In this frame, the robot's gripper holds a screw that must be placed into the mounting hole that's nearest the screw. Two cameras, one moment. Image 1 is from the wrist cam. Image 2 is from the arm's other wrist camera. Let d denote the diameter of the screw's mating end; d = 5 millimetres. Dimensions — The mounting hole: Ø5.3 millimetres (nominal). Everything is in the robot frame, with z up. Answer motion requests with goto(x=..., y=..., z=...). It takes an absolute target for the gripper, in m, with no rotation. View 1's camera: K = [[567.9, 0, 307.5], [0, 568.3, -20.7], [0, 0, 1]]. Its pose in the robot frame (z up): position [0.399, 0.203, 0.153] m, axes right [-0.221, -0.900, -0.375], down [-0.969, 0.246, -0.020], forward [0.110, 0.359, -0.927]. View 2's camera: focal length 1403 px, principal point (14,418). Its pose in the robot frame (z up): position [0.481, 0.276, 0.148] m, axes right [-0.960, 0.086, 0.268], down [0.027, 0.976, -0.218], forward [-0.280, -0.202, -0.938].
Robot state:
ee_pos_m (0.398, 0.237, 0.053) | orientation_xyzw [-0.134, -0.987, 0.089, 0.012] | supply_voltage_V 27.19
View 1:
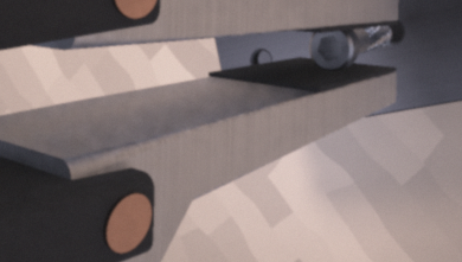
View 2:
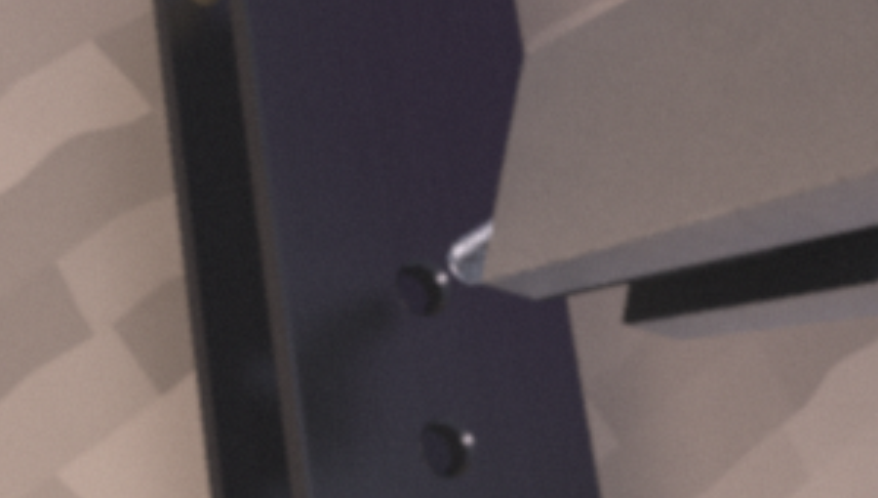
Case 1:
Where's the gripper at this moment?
(0.398, 0.237, 0.053)

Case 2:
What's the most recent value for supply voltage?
27.19 V
